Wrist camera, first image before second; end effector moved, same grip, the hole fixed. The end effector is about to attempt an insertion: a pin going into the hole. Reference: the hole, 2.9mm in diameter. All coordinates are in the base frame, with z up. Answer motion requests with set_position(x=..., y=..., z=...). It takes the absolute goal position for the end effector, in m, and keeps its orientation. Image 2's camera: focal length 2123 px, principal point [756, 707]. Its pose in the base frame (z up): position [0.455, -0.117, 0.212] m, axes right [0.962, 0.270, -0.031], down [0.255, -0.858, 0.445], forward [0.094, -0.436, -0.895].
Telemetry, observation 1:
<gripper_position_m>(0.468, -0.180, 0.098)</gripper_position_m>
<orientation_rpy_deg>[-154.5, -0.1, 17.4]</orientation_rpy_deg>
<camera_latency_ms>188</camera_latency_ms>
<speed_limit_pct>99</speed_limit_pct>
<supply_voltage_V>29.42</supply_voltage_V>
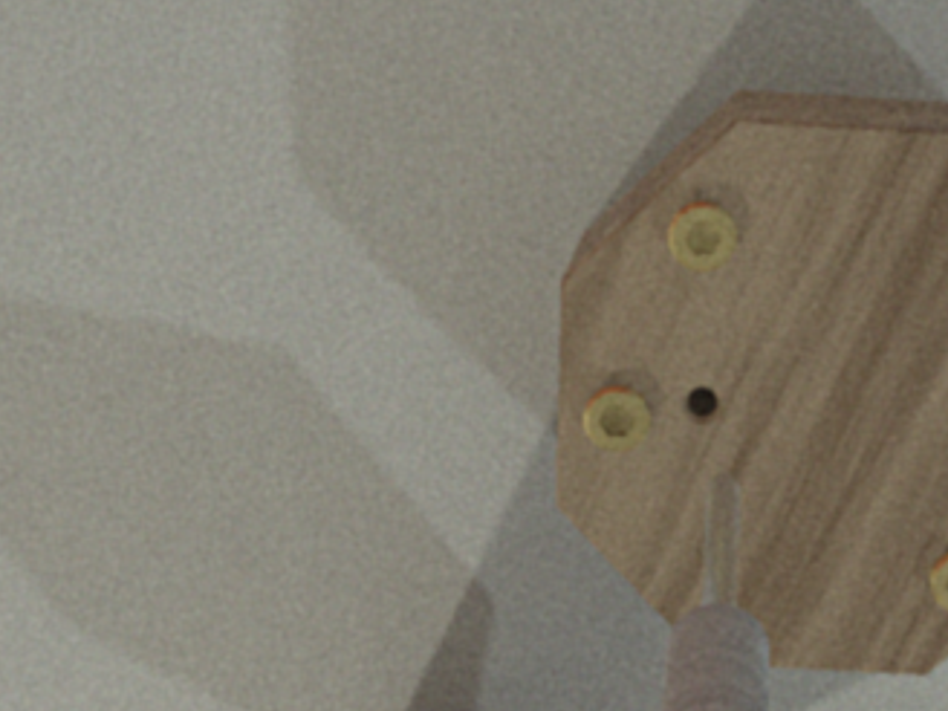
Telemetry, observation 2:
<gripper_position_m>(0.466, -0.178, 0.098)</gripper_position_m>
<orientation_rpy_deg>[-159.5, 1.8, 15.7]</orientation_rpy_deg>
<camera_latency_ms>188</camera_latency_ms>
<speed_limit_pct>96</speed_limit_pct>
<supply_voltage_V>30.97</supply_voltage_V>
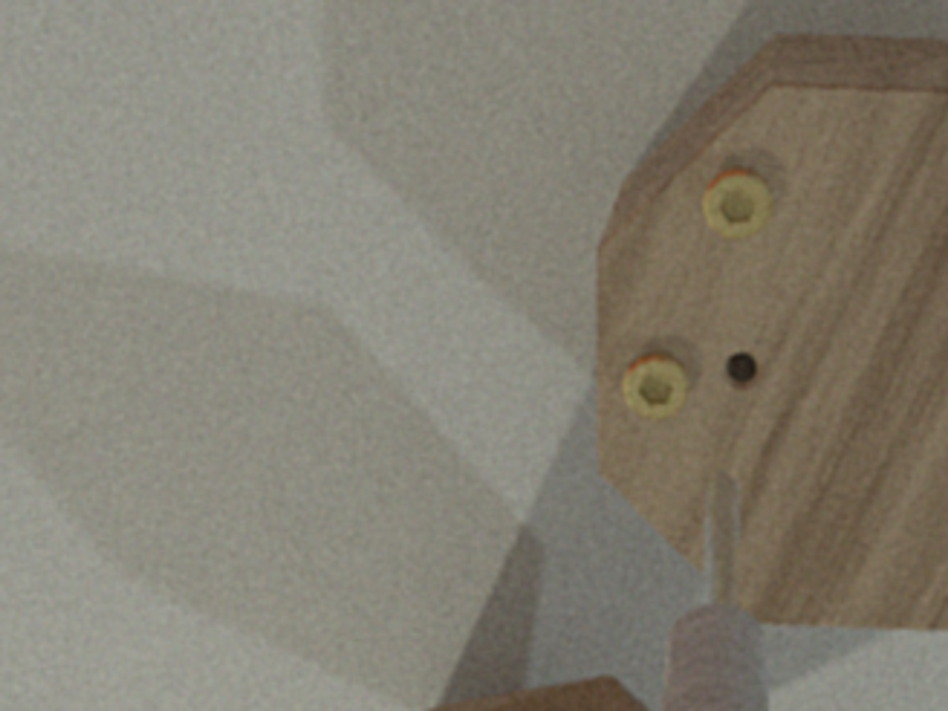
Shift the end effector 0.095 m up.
set_position(x=0.466, y=-0.178, z=0.193)
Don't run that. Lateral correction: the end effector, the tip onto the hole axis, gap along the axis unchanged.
set_position(x=0.466, y=-0.177, z=0.098)
